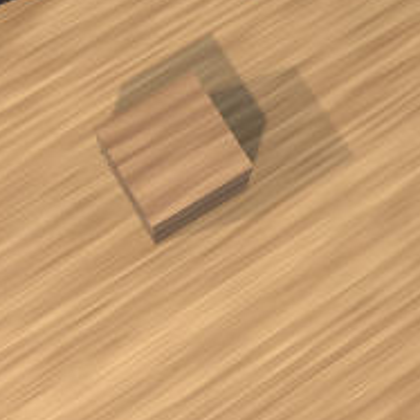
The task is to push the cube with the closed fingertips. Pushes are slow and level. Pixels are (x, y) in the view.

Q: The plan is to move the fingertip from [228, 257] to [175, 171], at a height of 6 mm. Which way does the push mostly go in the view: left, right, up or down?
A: up

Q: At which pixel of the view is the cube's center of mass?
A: [173, 159]

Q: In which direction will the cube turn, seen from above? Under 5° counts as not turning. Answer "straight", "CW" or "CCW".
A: straight
